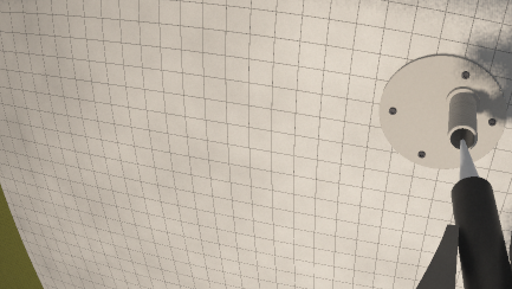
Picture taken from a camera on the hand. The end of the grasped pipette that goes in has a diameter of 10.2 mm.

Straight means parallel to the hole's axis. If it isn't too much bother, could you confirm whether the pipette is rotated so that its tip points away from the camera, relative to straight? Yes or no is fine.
No
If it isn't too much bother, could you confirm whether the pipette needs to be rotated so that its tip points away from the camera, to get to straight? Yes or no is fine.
Yes
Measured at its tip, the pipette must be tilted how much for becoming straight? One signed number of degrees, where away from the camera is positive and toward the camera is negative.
+5°
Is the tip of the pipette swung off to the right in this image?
No.
